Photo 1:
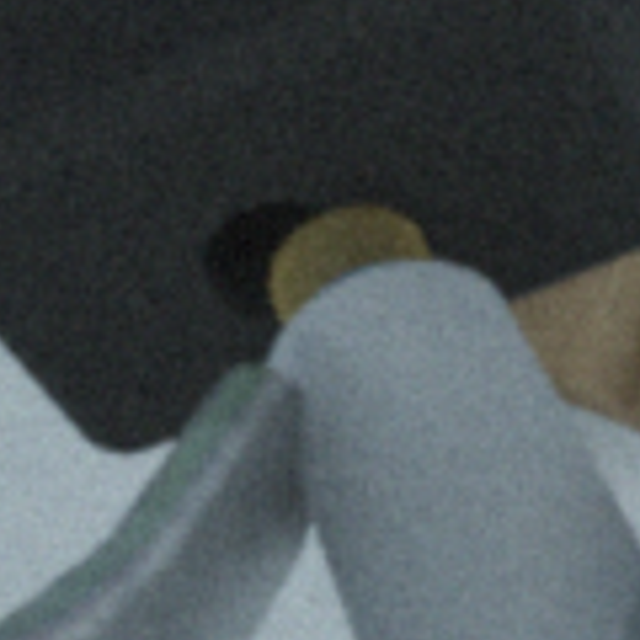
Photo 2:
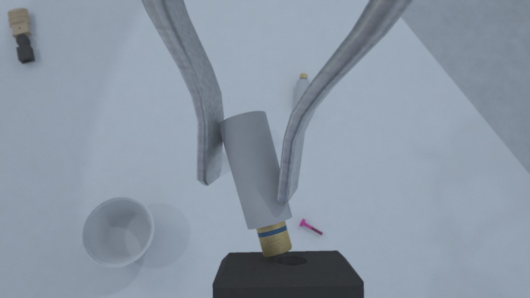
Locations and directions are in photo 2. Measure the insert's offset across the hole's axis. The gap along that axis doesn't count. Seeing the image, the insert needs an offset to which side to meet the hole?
The right

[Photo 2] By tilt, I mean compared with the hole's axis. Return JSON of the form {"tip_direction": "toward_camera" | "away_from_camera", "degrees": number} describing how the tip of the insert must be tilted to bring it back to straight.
{"tip_direction": "away_from_camera", "degrees": 6}

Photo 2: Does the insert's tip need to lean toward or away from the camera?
It needs to lean away from the camera.

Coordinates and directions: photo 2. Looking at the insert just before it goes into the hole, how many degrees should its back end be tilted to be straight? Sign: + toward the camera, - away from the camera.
+6°

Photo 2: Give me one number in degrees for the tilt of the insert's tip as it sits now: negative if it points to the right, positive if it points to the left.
-15°

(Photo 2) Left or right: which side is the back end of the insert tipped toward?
Left

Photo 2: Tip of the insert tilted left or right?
Right
